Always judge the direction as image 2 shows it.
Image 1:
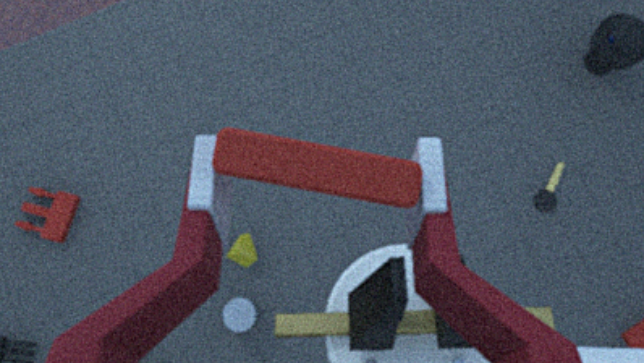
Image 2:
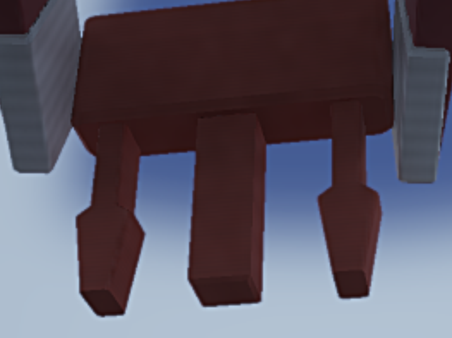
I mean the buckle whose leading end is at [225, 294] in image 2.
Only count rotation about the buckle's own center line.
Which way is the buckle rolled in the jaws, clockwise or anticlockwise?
Anticlockwise
